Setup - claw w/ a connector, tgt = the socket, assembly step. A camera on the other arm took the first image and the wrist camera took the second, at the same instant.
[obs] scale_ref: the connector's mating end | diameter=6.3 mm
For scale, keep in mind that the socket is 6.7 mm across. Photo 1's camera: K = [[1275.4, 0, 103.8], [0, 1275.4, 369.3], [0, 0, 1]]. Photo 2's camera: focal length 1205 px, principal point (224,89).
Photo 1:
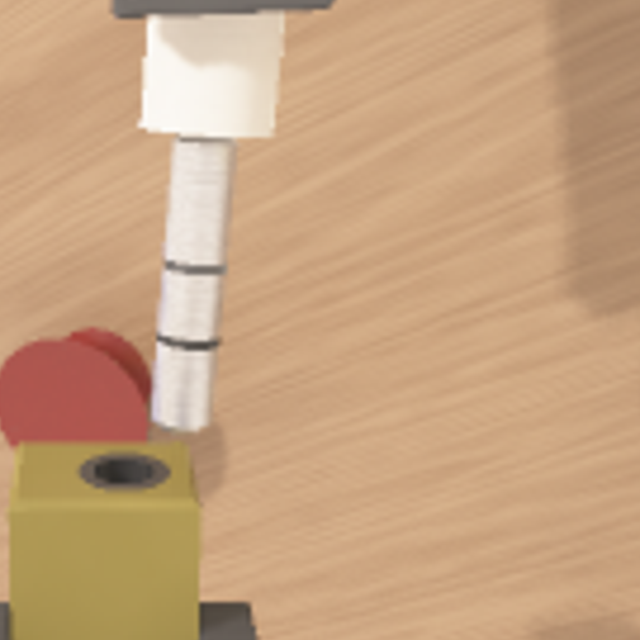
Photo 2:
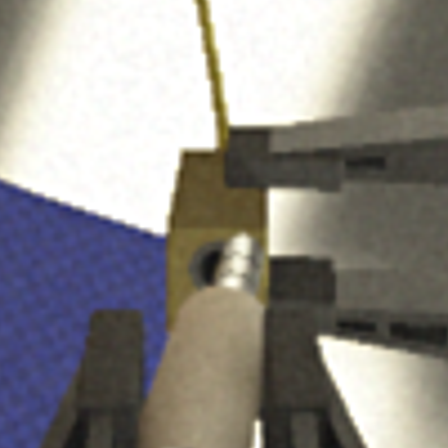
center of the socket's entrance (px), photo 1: (124,471)
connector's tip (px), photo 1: (181,427)
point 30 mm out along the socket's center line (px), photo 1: (125,194)
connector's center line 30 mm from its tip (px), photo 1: (206,131)
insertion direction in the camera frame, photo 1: [0.00, 0.94, 0.34]
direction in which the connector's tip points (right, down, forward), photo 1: [-0.07, 0.96, 0.26]
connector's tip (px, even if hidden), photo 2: (243,253)
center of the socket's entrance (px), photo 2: (219,269)
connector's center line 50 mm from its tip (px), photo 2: (204,403)
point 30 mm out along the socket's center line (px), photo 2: (212,360)
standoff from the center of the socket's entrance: 6.7 mm
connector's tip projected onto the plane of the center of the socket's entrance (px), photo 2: (244,236)
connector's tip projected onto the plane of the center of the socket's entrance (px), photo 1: (179,486)
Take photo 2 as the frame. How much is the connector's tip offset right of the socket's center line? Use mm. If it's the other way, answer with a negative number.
3.7
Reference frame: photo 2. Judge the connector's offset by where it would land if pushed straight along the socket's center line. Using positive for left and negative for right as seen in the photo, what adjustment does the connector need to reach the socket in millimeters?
+3.7 mm
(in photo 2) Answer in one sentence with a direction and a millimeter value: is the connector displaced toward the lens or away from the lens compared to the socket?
It is displaced 5.8 mm toward the lens.
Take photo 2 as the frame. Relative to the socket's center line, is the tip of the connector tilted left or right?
right
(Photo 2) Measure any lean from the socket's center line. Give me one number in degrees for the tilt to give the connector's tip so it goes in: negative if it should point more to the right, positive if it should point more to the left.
+5°
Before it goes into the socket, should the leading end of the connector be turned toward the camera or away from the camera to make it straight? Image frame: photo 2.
toward
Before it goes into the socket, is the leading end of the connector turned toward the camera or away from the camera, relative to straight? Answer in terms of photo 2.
away
